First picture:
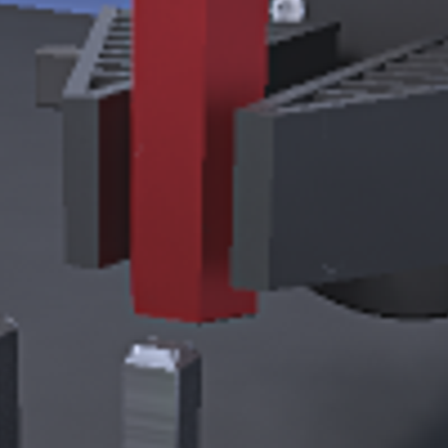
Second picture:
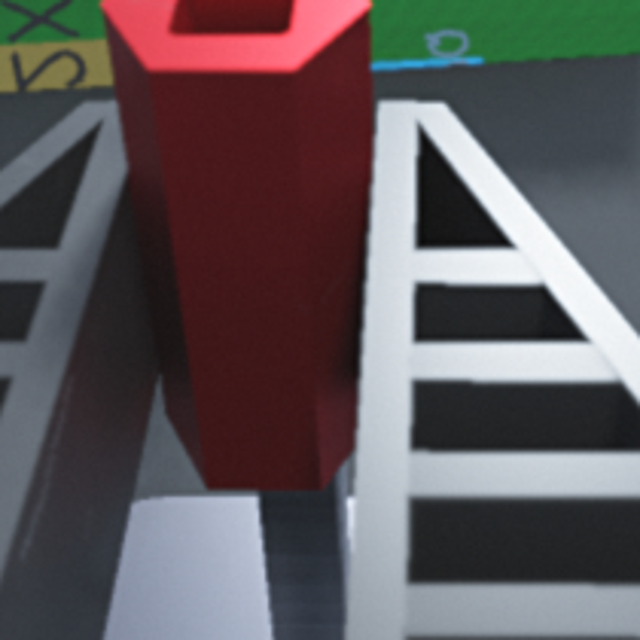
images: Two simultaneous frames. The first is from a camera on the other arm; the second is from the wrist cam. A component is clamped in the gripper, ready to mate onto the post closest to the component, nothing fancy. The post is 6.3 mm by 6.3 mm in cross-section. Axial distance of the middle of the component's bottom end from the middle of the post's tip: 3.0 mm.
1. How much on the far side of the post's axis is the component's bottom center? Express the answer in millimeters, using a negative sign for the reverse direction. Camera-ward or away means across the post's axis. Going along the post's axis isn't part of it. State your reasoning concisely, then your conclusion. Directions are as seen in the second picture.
The second picture: bottom at (274, 418), post at (295, 389)
The first picture: bottom at (193, 306), post at (163, 344)
Let g be the gap along the axis, d the offset away from the second picture's camera, and s the offset to the right in the second picture
s ≈ -1.7 mm
In the second picture it looks -1.8 mm out along the axis: 0.69 g + 0.73 d + 0.01 s = -1.8
In the first picture it looks 4.1 mm out along the axis: 0.96 g - 0.26 d + 0.08 s = 4.1
Solving: g = 3.0 mm, d = -5.3 mm
Final answer: -5.3

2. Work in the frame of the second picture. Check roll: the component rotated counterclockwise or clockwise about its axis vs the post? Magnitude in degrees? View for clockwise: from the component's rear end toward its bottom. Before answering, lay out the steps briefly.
Across its bottom, its midline runs from (172, 417) to (375, 418)
Matched to the post, that would run from (172, 417) to (375, 418)
So it's rolled about 0°
Final answer: 0°

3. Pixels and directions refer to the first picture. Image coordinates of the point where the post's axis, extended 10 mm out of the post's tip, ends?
(164, 249)

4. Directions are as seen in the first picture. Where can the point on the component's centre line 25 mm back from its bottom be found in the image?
(197, 61)

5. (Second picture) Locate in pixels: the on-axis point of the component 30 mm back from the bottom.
(240, 56)

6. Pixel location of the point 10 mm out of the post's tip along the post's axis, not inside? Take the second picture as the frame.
(287, 289)

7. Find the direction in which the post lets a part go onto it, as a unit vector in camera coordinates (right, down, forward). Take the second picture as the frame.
[0.00, 0.82, 0.57]

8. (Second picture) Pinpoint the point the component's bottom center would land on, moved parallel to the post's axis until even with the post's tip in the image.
(276, 447)

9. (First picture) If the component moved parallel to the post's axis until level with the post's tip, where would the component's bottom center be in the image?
(192, 333)
